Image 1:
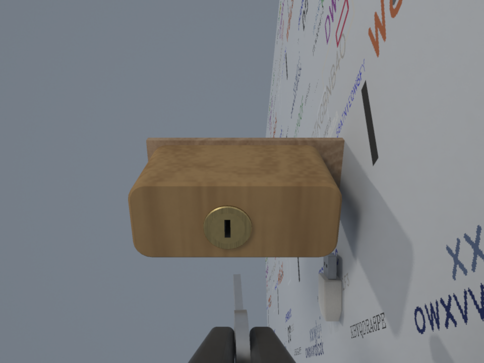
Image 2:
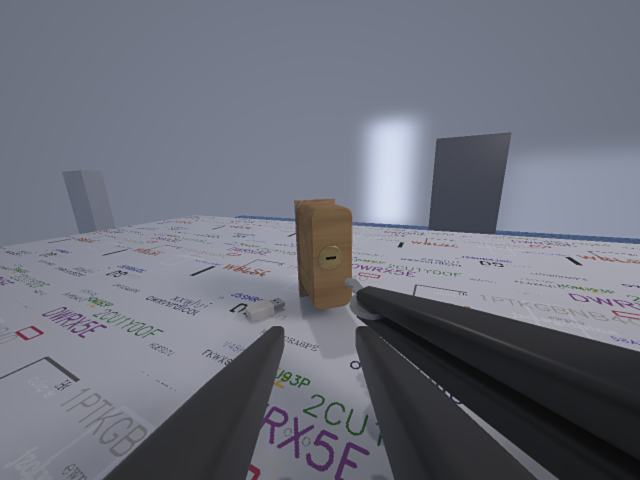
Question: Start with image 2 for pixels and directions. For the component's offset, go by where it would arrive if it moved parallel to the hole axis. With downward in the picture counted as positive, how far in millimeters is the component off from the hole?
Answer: +4.1 mm
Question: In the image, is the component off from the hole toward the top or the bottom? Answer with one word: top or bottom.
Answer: bottom
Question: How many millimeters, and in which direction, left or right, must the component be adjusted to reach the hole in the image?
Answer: 1.1 mm, left
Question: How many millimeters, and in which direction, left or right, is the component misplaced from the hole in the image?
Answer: 1.1 mm, right
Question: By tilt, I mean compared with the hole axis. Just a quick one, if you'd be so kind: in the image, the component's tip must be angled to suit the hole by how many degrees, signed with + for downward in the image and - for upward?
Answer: +3°
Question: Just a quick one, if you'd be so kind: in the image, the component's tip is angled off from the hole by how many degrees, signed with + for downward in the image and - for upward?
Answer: -3°
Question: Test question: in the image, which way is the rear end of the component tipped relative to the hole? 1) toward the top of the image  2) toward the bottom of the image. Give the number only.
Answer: 2
